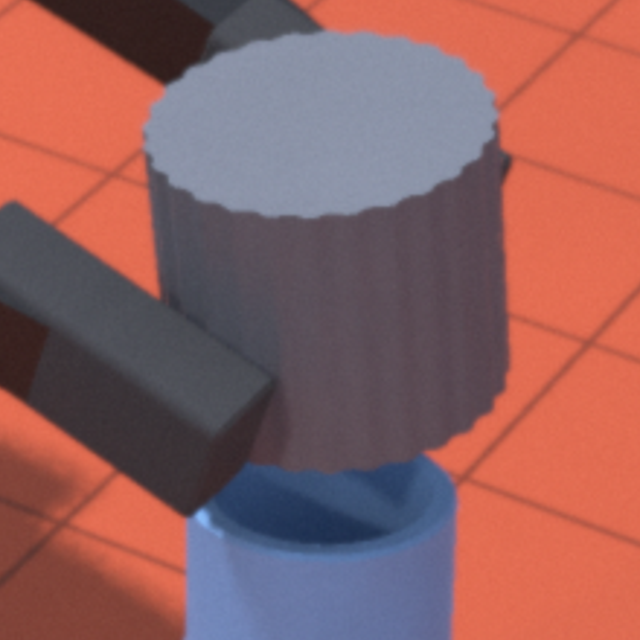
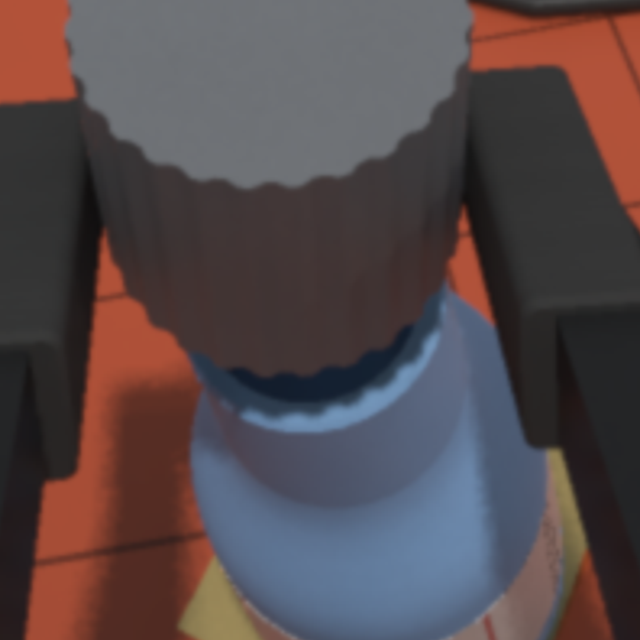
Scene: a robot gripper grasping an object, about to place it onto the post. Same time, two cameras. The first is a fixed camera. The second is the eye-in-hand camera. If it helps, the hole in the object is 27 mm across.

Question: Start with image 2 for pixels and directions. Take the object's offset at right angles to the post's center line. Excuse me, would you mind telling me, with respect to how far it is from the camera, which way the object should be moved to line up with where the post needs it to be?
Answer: Nearer the camera

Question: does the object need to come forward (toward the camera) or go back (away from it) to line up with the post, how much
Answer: forward, 1 mm

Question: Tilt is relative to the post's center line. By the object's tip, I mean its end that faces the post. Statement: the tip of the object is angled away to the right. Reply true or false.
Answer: false

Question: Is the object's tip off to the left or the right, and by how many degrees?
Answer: The left, 8°
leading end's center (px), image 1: [338, 372]
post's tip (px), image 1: [322, 489]
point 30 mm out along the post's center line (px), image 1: [328, 200]
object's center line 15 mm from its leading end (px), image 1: [328, 236]
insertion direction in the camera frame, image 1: [0.01, 0.87, 0.48]
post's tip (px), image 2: [309, 290]
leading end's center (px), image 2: [281, 200]
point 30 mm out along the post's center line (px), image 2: [242, 102]
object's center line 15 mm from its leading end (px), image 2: [273, 99]
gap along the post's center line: 13 mm
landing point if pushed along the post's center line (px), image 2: [307, 275]
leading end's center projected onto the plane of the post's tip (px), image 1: [335, 493]
